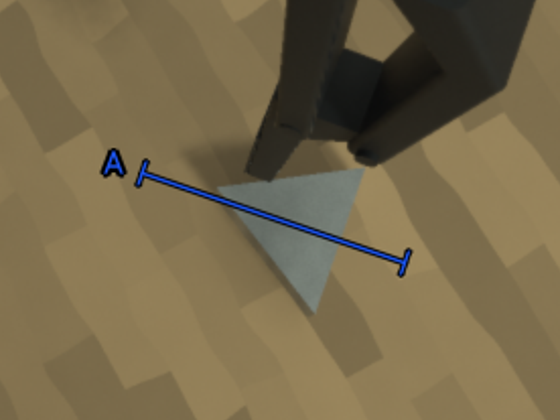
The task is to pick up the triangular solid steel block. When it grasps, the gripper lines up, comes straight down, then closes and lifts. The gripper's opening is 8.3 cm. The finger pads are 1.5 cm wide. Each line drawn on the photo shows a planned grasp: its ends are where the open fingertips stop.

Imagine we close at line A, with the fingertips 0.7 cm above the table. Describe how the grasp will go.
It's held firmly, and lifts cleanly.
